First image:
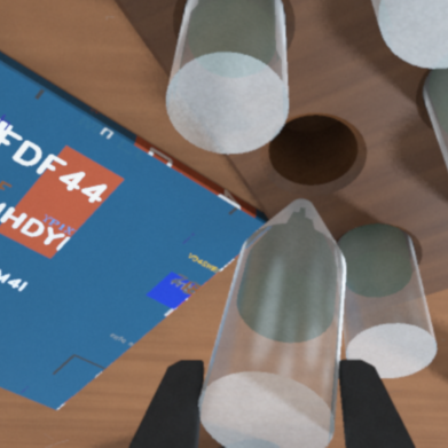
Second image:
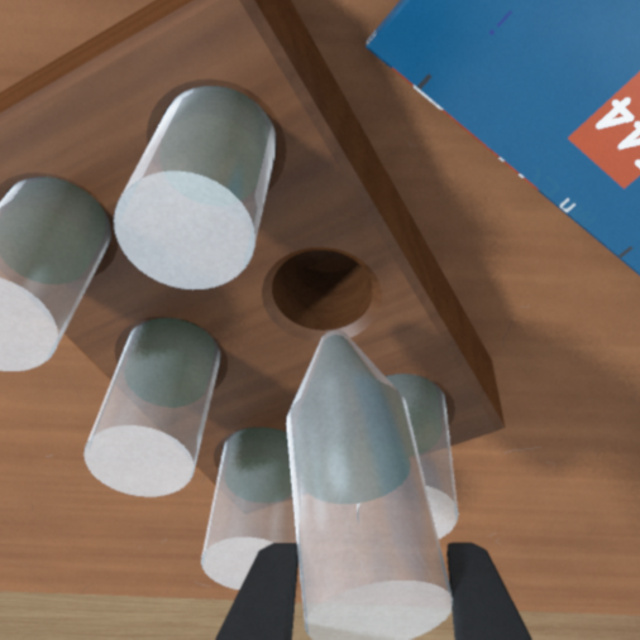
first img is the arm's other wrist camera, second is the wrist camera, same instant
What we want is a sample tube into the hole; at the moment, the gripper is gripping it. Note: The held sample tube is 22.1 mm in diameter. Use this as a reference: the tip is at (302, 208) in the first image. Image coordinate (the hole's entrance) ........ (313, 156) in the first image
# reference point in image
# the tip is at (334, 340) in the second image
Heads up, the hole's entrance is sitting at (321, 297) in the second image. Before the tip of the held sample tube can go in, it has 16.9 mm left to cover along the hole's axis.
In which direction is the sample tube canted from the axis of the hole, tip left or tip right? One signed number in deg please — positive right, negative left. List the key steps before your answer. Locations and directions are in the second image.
Tip at (334, 340)
50 mm back along its center line: (372, 574)
If it were straight, that would be at (322, 559)
The difference has a component of 52.0 px right
At about 6.63 px/mm, that's 52.0 / 6.63 = 7.8 mm
Its tail end leans asin(7.8 / 50) = 9° that way, so its tip points left
Answer: -9
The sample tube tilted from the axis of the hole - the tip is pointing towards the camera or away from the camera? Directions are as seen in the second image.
towards
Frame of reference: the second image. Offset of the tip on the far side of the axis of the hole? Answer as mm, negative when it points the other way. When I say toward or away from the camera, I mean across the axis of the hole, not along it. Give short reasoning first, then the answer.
The second image: tip at (334, 340), hole at (321, 297)
The first image: tip at (302, 208), hole at (313, 156)
Let g be the gap along the axis, d the offset away from the second image's camera, and s the offset to the right in the second image
s ≈ 3.3 mm
In the second image it looks 8.4 mm out along the axis: 0.61 g + 0.79 d - 0.01 s = 8.4
In the first image it looks 11.8 mm out along the axis: 0.62 g - 0.77 d - 0.15 s = 11.8
Solving: g = 16.9 mm, d = -2.4 mm
Answer: -2.4
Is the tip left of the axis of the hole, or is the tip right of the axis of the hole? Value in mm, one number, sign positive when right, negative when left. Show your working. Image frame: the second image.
Tip at (334, 340), hole at (321, 297)
Gap along the axis ≈ 16.9 mm
Pushed straight in, it lands at (337, 290)
Its miss has a component of 15.1 px right
Scale that way ≈ 4.53 px/mm
Offset = 15.1 / 4.53 = 3.3 mm
Answer: 3.3
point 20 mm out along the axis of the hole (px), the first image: (318, 211)
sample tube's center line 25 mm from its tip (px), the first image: (289, 283)
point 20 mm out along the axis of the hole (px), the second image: (316, 357)
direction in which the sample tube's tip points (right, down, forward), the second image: [-0.14, -0.68, 0.72]
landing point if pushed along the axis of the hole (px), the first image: (299, 162)
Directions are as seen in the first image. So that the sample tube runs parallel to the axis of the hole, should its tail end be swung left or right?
right
